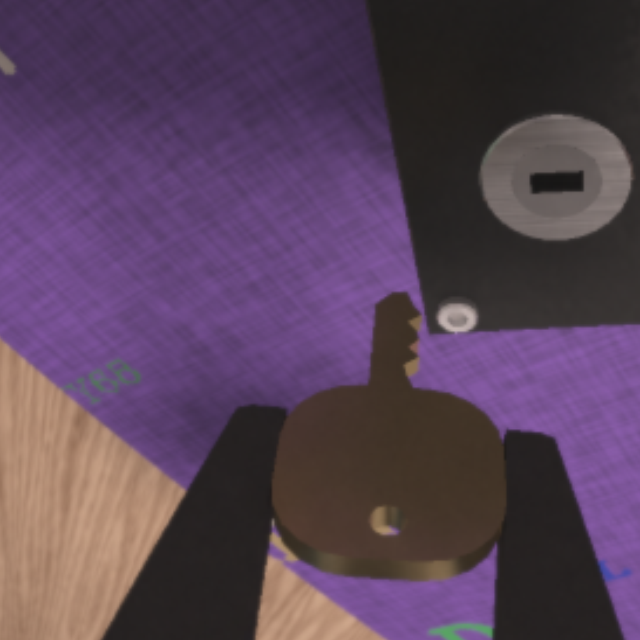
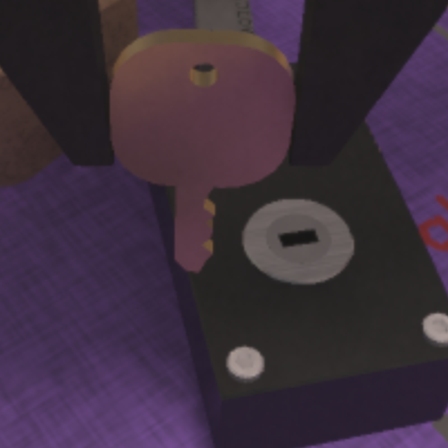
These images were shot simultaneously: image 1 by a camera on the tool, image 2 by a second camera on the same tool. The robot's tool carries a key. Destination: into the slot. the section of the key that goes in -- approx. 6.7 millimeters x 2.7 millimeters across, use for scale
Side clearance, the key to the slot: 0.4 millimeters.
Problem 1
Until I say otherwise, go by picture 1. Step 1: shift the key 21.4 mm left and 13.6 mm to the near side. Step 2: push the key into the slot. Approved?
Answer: No. That move goes the wrong way. Tilt the key's tail end 3 degrees left and 5 degrees to the far side, pivoting on its leading end. Twist it 12 degrees counterclockwise, as seen from its tail end. Shift the key 21.4 mm right and 13.6 mm to the near side. Then slide it straight in.
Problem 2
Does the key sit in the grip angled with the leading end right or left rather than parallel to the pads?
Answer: left
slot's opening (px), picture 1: (556, 182)
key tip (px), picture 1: (399, 299)
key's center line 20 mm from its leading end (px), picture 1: (394, 398)
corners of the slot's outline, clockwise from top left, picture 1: (529, 173), (583, 170), (583, 190), (531, 193)
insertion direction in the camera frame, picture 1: [0.06, -0.75, 0.66]
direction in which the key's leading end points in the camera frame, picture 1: [0.01, -0.70, 0.72]
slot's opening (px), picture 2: (298, 238)
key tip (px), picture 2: (193, 265)
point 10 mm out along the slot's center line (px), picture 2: (303, 203)
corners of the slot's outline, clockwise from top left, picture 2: (277, 234), (314, 228), (319, 242), (282, 247)
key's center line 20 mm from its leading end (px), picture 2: (198, 178)
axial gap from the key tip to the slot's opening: 10.7 mm
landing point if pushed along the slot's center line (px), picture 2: (193, 302)
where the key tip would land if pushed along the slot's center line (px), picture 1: (405, 251)
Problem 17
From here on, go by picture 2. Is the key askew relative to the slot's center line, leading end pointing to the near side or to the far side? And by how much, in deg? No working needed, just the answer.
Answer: 5 degrees to the near side
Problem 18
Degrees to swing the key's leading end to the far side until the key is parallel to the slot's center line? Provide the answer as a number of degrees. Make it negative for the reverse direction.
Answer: 5
